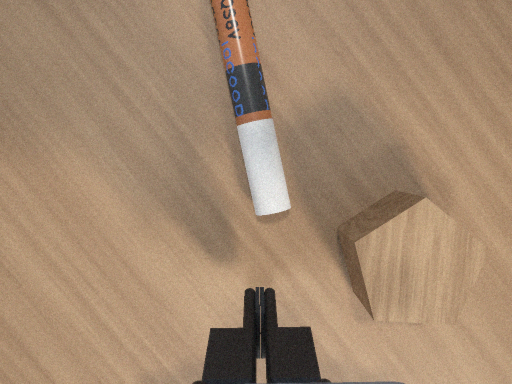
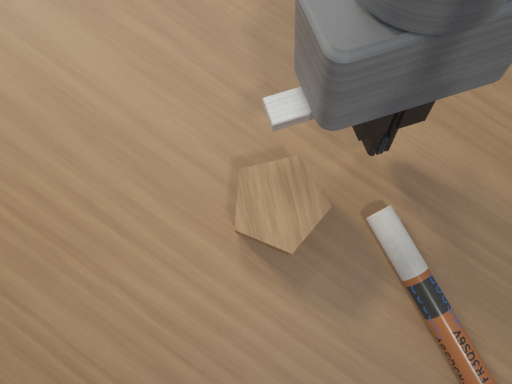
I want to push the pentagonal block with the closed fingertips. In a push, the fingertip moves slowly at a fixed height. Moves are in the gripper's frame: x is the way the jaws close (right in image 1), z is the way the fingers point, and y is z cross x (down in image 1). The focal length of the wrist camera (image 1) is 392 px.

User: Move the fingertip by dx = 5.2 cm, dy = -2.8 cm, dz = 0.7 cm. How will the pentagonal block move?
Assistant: It slides, and turns clockwise by about 15° (seen from above).

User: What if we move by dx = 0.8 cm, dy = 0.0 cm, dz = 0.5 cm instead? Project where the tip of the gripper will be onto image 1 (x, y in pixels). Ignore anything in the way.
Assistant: (278, 302)

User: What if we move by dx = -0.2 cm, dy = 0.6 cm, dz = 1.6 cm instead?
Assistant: (255, 299)
